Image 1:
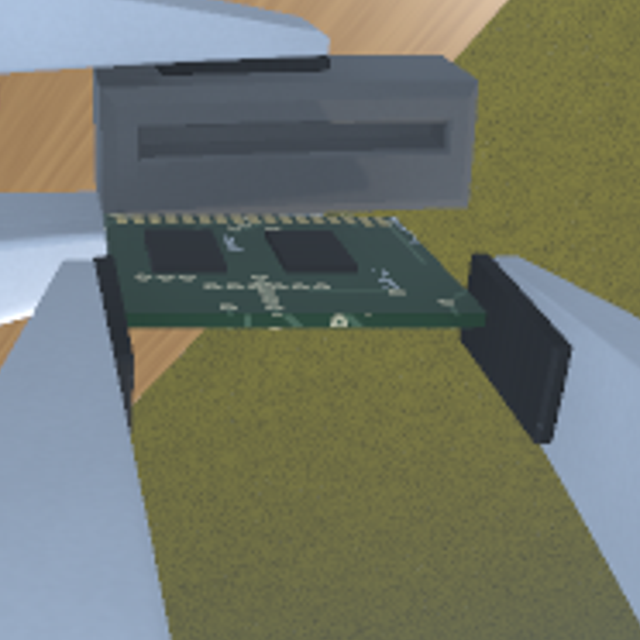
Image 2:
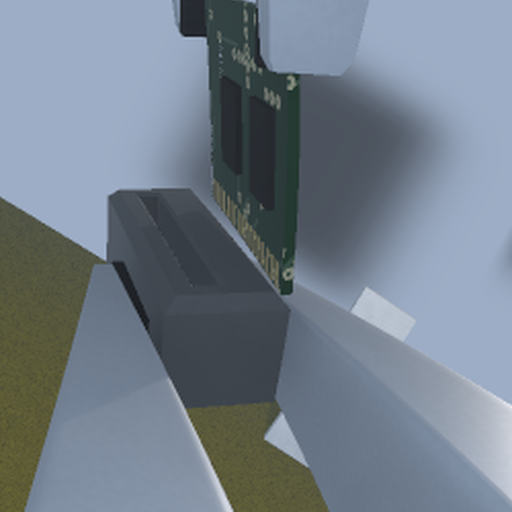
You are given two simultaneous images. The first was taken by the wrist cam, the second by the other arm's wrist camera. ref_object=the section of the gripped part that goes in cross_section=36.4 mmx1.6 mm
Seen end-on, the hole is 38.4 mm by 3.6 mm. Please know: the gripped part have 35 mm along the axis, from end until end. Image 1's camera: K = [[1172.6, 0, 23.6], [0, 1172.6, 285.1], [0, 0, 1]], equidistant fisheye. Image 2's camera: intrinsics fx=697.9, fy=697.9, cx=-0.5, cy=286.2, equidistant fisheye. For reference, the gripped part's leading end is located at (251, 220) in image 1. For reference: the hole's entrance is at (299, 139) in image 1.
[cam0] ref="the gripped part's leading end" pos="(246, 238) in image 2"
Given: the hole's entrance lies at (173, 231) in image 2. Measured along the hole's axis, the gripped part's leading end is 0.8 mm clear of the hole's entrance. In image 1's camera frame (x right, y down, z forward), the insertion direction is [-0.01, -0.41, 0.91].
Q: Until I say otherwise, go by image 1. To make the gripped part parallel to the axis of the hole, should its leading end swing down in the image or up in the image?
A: Up

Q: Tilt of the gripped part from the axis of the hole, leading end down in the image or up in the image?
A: Down

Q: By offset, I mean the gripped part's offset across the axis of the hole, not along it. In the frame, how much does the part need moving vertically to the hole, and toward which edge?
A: 10.2 mm, toward the top edge

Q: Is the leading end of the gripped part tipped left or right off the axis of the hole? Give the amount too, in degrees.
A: Right, 2°

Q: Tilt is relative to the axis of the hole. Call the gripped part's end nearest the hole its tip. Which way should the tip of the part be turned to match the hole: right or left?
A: Left

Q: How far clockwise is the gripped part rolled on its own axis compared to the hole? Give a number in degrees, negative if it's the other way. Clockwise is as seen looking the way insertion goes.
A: 2

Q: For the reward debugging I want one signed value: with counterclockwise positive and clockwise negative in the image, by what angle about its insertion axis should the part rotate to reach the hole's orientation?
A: 2°
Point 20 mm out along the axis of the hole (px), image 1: (341, 195)
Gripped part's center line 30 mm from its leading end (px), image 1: (299, 304)
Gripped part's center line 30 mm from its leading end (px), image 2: (245, 35)
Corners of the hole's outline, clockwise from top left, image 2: (138, 193), (158, 193), (220, 283), (194, 284)
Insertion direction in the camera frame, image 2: [0.04, 0.90, 0.42]
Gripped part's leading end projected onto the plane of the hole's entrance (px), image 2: (246, 243)
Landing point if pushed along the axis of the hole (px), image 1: (250, 218)
